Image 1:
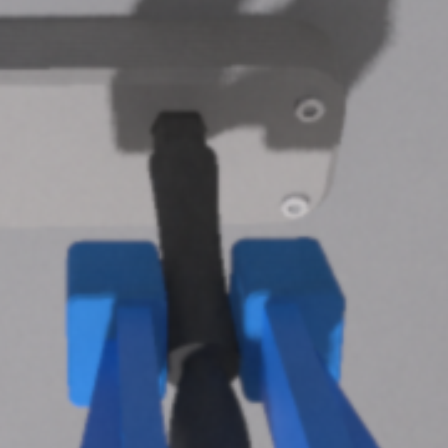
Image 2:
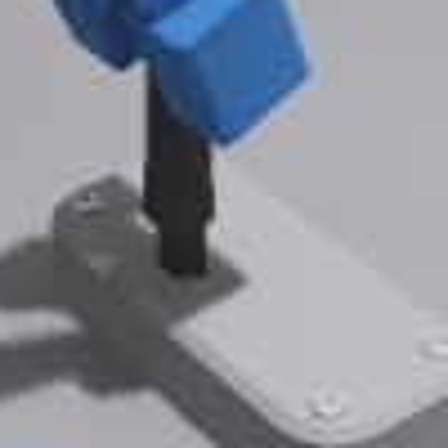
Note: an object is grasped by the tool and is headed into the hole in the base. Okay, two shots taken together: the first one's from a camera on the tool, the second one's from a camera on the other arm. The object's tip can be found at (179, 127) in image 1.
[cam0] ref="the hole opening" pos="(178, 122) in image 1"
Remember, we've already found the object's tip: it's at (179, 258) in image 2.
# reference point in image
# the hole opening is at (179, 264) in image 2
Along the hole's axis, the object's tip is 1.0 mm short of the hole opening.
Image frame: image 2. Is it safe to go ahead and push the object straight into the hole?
Yes. It's lined up and straight, so slide it straight in.
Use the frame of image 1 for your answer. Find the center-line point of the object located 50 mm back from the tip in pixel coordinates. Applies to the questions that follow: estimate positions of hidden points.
(208, 437)
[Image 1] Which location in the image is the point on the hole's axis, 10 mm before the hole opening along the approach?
(183, 174)
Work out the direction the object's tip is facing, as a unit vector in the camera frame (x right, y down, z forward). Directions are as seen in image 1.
[-0.03, -0.74, 0.67]
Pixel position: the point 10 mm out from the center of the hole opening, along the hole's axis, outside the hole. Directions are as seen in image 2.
(179, 197)
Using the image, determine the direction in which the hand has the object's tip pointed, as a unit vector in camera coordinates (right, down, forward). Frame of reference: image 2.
[-0.05, 0.70, 0.72]
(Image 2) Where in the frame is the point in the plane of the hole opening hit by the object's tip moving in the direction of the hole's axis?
(179, 264)
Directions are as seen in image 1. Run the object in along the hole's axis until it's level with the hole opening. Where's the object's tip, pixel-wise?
(179, 122)
